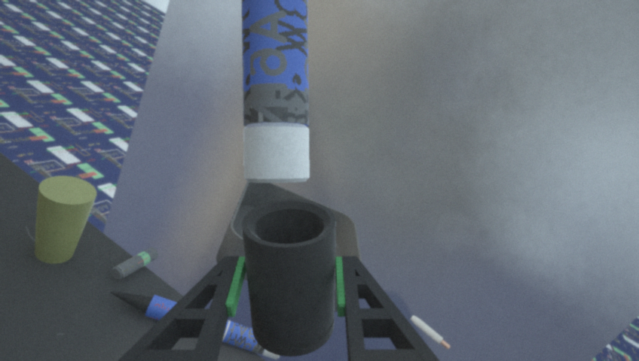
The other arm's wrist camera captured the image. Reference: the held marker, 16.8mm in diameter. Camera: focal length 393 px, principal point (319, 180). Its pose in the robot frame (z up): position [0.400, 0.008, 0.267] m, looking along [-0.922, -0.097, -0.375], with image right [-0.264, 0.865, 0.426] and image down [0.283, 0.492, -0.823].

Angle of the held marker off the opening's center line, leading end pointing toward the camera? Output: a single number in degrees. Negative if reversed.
+23
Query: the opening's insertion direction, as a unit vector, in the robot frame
[-0.13, 0.41, -0.90]
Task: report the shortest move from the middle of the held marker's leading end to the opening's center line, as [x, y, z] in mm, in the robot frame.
[3.1, 3.9, 1.3]
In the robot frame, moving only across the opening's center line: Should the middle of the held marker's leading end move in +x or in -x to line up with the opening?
+x
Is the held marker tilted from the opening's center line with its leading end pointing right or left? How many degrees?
left, 2°
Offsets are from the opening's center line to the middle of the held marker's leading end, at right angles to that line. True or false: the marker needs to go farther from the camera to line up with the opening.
False
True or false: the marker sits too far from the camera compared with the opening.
True
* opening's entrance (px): (289, 220)
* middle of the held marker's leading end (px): (277, 181)
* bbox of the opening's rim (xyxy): [253, 203, 324, 239]
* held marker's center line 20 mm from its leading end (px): (276, 104)
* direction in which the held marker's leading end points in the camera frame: [0.01, 1.00, 0.04]
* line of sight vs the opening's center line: 59°
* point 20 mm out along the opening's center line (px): (286, 148)
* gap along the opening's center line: 9.3 mm
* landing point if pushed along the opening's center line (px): (278, 212)
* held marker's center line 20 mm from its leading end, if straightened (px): (273, 105)
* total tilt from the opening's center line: 23°
